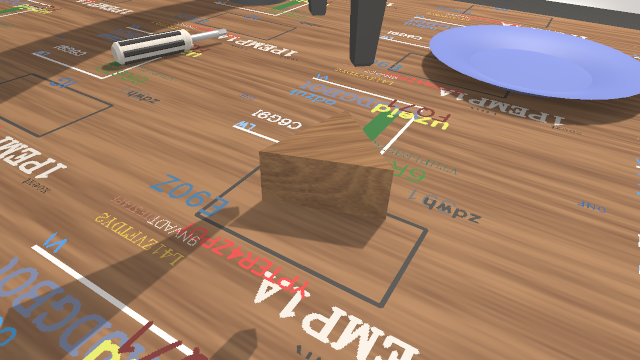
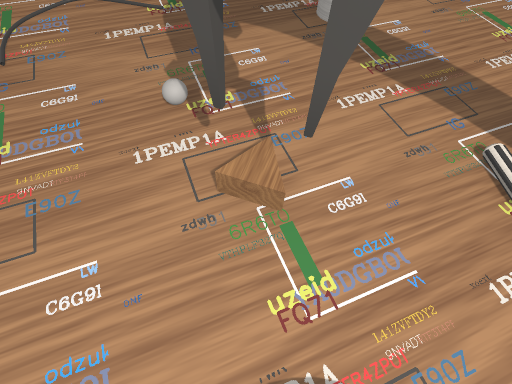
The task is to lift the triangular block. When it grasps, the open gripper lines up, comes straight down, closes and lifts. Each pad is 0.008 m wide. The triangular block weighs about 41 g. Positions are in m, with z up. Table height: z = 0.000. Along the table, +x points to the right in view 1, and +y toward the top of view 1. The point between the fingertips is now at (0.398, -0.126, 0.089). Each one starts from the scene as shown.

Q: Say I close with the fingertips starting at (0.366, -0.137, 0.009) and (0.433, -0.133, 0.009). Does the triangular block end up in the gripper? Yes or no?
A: No

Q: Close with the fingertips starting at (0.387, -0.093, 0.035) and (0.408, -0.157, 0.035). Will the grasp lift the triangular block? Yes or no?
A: No

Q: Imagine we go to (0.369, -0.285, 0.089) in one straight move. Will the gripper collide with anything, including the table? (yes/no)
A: no
